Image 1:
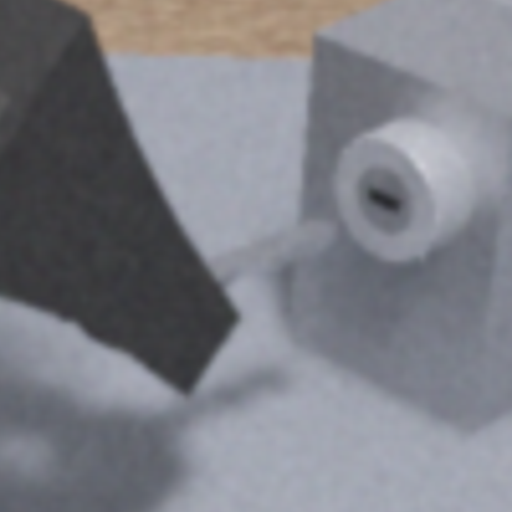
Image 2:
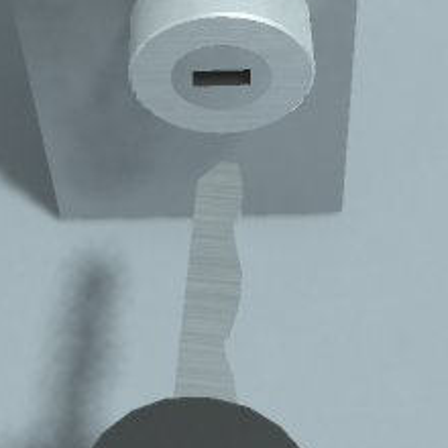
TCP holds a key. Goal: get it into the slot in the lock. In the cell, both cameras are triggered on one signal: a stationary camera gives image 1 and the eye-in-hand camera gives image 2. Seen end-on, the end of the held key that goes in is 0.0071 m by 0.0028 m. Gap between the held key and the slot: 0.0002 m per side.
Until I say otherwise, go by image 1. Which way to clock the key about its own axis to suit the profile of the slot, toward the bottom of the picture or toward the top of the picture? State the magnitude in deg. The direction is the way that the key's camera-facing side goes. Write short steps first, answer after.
Across its tip, its midline runs from x=333, y=237 to x=335, y=224
Matched to the slot, that would run from x=333, y=237 to x=334, y=224
So it's rolled about 2° toward the bottom of the picture
Answer: 2° up
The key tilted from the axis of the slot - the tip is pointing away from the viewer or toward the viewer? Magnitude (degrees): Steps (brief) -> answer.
Tip at x=334, y=230
20 mm back along its center line: x=247, y=264
If it were straight, that would be at x=255, y=269
The difference has a component of 5.9 px away from the viewer
At about 3.81 px/mm, that's 5.9 / 3.81 = 1.5 mm
Its rear end leans asin(1.5 / 20) = 4° that way, so its tip points toward the viewer
Answer: 4° toward
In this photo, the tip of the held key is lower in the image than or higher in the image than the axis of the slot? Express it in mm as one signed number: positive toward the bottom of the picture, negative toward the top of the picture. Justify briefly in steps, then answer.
Tip at x=334, y=230, slot at x=384, y=200
Gap along the axis ≈ 13.9 mm
Pushed straight in, it lands at x=386, y=205
Its miss has a component of 5.1 px toward the bottom of the picture
Scale that way ≈ 5.56 px/mm
Offset = 5.1 / 5.56 = 0.9 mm
Answer: 0.9
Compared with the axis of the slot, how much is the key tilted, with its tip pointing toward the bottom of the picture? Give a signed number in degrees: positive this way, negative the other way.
4
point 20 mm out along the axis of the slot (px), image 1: x=308, y=237
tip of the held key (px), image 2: x=229, y=169
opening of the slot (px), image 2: x=221, y=77
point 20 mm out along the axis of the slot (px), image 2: x=225, y=207
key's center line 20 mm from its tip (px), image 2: x=215, y=317
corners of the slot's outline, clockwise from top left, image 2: x=191, y=71, x=250, y=69, x=250, y=84, x=193, y=86
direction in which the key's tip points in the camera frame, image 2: [0.13, -0.72, 0.68]
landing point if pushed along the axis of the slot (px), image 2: x=226, y=81
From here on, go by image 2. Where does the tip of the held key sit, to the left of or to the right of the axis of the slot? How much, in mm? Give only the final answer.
0.6 mm right
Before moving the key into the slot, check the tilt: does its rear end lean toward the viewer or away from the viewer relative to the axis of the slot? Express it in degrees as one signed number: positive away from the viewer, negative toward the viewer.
0
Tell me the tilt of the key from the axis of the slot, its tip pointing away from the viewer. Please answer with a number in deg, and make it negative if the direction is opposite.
0
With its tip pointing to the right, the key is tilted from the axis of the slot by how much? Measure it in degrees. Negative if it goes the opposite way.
6
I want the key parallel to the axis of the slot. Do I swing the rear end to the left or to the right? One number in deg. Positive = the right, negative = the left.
6
